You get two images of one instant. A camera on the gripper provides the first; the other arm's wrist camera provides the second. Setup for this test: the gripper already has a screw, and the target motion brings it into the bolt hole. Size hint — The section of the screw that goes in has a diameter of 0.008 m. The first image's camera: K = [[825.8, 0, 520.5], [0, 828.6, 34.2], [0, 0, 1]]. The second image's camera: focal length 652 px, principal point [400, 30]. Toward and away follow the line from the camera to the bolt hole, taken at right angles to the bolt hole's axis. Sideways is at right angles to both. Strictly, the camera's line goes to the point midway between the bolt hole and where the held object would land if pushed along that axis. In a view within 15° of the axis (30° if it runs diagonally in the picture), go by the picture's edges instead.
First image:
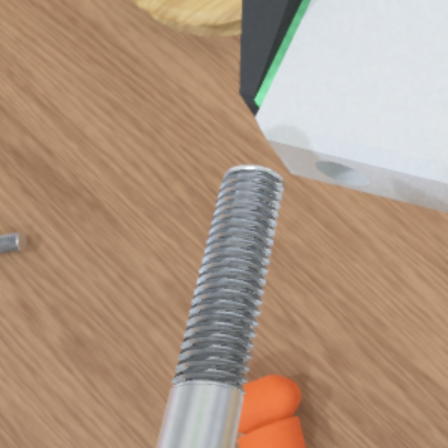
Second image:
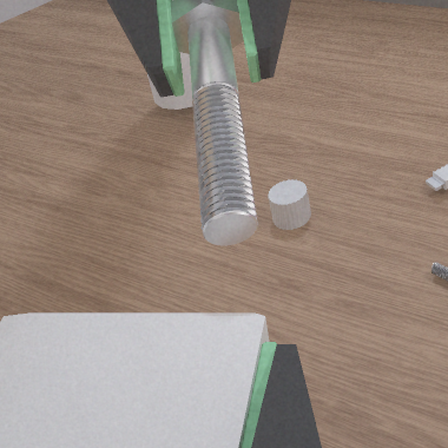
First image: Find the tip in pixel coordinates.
[254, 179]
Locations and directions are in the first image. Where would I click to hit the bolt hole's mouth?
[342, 173]
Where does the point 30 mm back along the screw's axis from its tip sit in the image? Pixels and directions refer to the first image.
[200, 423]
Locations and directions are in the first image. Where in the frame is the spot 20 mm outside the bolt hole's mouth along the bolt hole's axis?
[288, 307]
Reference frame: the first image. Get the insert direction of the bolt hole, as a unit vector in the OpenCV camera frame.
[0.26, -0.83, 0.50]
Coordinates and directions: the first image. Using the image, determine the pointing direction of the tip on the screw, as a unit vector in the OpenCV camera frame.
[-0.02, -0.75, 0.66]
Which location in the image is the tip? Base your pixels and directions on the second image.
[230, 230]
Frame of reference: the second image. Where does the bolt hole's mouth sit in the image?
[189, 344]
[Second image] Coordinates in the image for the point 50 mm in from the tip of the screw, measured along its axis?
[207, 18]
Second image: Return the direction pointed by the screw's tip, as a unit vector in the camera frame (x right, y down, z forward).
[0.28, 0.62, -0.73]
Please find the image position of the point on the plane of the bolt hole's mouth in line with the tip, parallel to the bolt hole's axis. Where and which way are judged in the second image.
[216, 277]
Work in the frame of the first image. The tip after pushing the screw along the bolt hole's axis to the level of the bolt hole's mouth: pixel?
[279, 124]
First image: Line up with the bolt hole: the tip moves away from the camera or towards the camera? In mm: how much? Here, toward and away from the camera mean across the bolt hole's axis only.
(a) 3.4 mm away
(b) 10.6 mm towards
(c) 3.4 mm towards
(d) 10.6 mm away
d
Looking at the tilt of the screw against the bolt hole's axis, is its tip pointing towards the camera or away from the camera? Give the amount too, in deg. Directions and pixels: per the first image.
Away, 16 deg
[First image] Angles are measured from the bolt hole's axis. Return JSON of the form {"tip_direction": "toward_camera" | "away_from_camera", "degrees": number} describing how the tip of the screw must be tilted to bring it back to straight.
{"tip_direction": "toward_camera", "degrees": 16}
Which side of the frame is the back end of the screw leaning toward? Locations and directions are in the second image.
Left
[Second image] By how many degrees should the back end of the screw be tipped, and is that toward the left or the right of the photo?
19°, toward the right.
